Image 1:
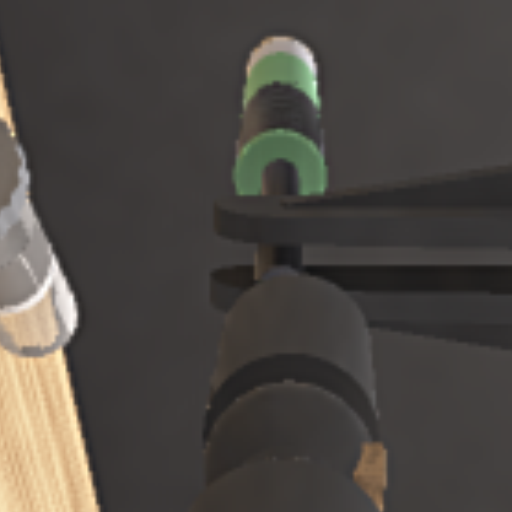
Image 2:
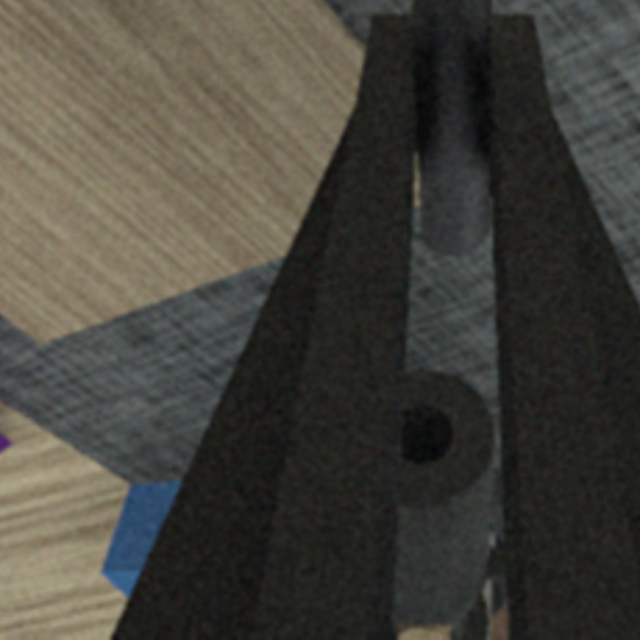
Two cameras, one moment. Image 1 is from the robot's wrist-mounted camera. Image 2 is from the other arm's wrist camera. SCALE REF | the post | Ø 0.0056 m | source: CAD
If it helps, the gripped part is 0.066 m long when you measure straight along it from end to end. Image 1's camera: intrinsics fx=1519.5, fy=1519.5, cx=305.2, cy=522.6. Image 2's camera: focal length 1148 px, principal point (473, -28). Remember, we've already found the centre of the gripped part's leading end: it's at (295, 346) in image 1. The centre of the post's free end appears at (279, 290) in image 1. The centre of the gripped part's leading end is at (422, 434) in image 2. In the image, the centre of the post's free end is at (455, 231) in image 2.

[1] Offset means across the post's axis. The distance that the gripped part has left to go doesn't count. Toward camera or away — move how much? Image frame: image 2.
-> 1.2 mm away from the camera.
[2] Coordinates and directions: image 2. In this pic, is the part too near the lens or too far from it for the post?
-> Too near
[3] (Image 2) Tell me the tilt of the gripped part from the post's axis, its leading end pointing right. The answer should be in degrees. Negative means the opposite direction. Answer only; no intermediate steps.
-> 1
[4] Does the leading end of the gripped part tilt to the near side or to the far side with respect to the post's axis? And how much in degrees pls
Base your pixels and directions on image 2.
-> near side, 1°
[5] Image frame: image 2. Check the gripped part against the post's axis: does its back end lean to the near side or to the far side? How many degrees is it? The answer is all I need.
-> far side, 1°
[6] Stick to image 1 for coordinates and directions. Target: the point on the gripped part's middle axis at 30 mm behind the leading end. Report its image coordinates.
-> (289, 468)
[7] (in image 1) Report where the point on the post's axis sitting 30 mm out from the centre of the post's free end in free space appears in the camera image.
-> (278, 381)
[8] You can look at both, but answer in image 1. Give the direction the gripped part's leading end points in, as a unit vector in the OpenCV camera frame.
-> [0.01, -0.42, 0.91]
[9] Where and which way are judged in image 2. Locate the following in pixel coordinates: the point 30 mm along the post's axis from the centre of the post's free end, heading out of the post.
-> (458, 424)
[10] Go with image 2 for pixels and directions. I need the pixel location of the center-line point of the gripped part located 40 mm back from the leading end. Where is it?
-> (429, 600)
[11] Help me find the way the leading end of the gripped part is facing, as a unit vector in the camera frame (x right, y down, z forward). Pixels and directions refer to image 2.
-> [0.01, -0.76, -0.65]
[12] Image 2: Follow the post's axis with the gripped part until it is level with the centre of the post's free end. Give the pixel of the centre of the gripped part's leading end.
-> (412, 245)
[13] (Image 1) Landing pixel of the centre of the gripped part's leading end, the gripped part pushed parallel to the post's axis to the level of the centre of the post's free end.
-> (293, 261)
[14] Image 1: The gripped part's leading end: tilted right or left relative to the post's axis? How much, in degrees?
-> right, 1°
